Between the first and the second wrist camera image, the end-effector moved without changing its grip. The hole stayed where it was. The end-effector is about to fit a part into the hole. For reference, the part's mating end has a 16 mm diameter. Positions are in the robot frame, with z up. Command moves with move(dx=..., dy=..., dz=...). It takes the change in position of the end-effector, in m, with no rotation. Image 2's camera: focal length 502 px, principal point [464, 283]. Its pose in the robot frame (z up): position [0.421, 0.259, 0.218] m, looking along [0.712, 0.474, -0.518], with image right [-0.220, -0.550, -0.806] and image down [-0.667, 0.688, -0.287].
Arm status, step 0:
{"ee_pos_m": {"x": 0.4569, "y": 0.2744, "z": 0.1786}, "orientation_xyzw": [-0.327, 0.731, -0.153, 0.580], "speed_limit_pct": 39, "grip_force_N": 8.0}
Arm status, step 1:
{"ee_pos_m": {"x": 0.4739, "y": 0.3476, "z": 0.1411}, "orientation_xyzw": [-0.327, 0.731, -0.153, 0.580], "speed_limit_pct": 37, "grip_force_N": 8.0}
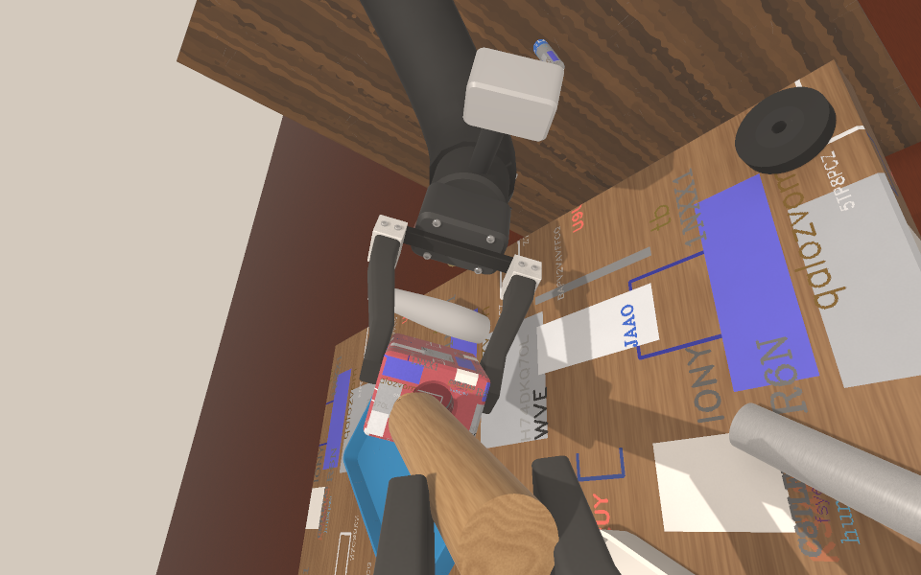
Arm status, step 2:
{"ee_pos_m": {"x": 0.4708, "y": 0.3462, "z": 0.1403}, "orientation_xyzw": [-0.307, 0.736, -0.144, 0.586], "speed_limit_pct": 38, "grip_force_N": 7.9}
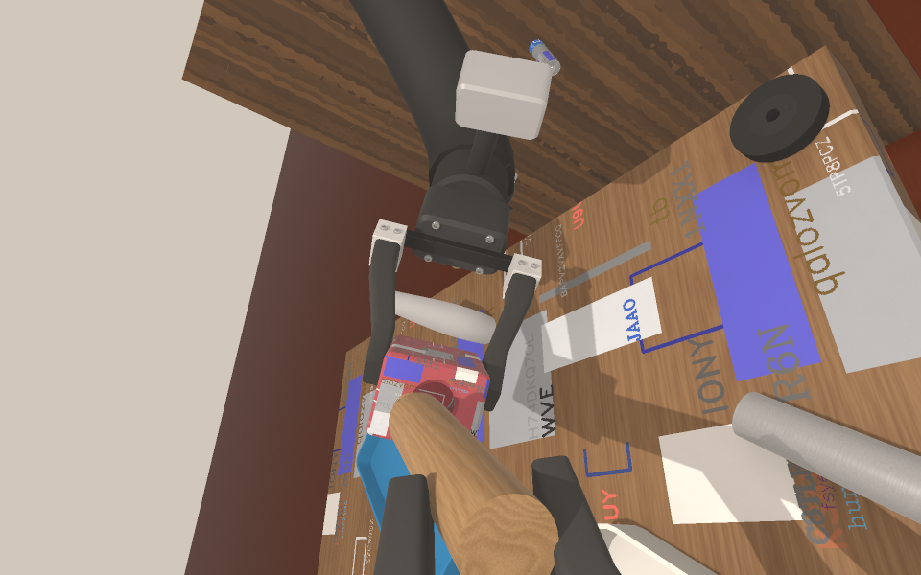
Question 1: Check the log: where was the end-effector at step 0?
{"x": 0.4569, "y": 0.2744, "z": 0.1786}
